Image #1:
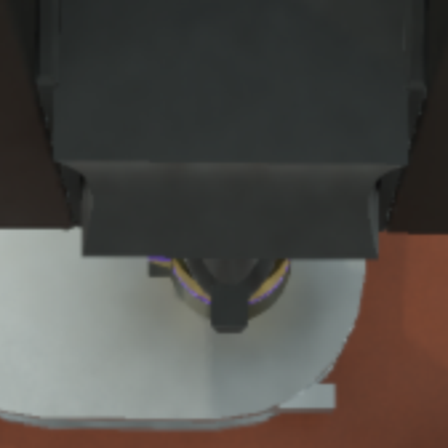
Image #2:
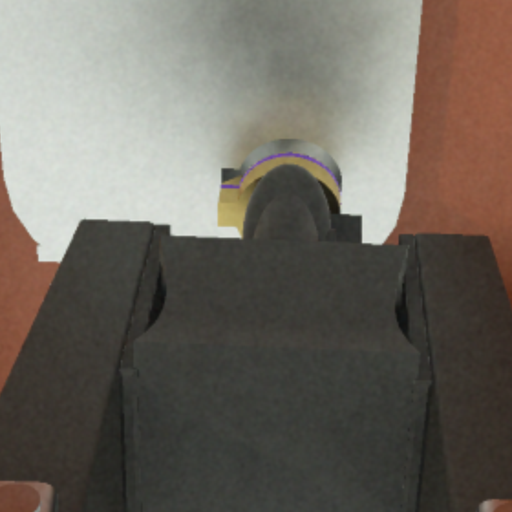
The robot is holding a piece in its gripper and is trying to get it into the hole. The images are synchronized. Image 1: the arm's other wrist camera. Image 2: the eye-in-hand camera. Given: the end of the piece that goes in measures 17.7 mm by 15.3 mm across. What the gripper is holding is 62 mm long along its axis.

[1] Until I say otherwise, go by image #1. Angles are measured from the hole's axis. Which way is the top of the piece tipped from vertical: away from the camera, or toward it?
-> away

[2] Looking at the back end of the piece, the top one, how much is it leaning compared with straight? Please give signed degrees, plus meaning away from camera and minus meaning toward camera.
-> +4°

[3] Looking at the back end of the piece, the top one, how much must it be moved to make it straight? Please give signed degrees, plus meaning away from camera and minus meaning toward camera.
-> -4°
